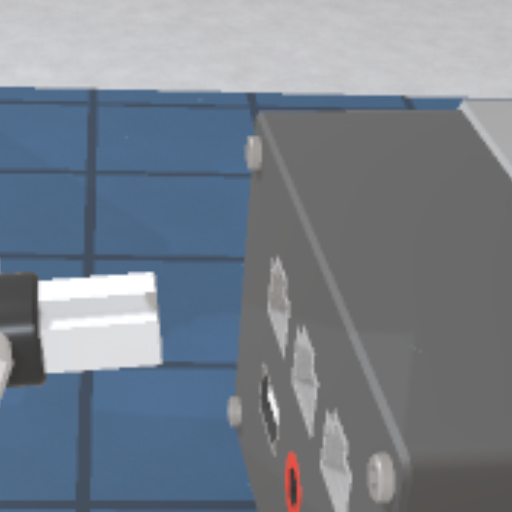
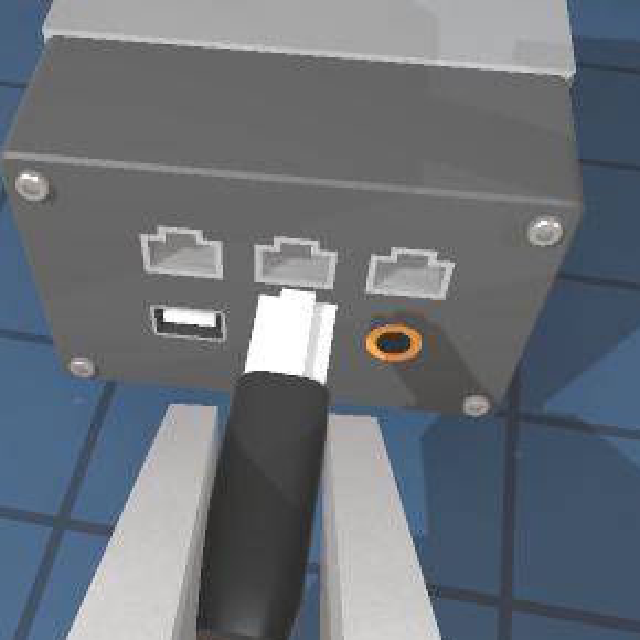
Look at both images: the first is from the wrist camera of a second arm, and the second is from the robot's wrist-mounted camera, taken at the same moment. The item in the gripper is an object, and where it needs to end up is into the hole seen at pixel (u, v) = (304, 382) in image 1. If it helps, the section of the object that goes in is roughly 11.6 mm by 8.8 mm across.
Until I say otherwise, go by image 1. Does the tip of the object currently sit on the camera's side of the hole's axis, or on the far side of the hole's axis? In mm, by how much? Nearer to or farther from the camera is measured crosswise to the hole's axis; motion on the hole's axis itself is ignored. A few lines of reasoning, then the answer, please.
Image 1: tip at [158, 318], hole at [304, 382]
Image 2: tip at [297, 311], hole at [294, 267]
Let g be the gap along the axis, d the offset away from image 1's camera, and s the offset downward in image 1
s ≈ -9.1 mm
In image 1 it looks 18.5 mm out along the axis: 0.98 g + 0.21 d + 0.01 s = 18.5
In image 2 it looks 1.3 mm across the axis (right is positive): -0.82 d + 0.57 s = 1.3
Solving: g = 20.7 mm, d = -7.9 mm
Answer: 7.9 mm to the camera's side
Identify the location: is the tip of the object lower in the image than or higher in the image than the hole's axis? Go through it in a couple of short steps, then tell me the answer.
Tip at [158, 318], hole at [304, 382]
Gap along the axis ≈ 20.7 mm
Pushed straight in, it lands at [315, 314]
Its miss has a component of 67.7 px up in the image
Scale that way ≈ 7.44 px/mm
Offset = 67.7 / 7.44 = 9.1 mm
Answer: higher
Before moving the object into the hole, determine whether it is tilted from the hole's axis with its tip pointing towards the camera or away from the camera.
towards
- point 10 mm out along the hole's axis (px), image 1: [232, 384]
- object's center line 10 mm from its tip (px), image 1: [81, 324]
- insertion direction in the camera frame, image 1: [0.99, -0.04, 0.13]
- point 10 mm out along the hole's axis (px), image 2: [289, 309]
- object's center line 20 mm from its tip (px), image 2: [277, 424]
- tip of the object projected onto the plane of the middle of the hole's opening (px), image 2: [308, 217]
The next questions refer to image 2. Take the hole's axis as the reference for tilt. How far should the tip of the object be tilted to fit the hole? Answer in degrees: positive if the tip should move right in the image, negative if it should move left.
-3°
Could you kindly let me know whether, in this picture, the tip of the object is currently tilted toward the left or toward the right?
The tip is tilted toward the right.
